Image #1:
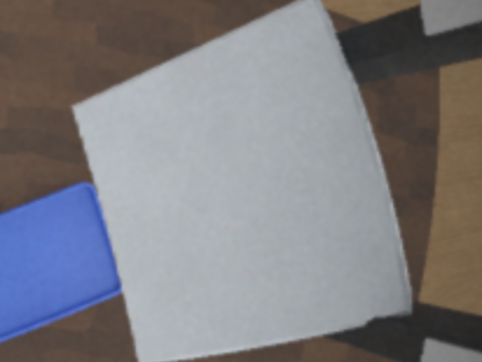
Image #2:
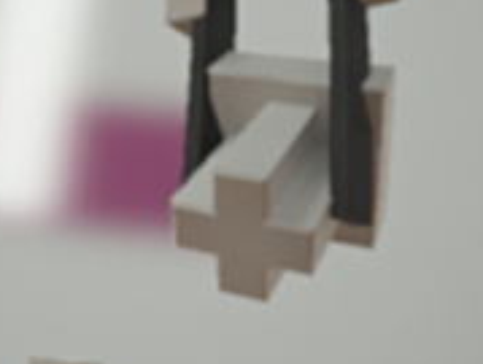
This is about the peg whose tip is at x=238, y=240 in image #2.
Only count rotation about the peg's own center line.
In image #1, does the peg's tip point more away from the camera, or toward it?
away
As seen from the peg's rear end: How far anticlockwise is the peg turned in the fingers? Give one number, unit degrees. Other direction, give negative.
17
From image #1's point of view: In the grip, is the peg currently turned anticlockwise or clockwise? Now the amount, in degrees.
17 degrees anticlockwise
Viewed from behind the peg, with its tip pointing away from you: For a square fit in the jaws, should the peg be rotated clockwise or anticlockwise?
clockwise
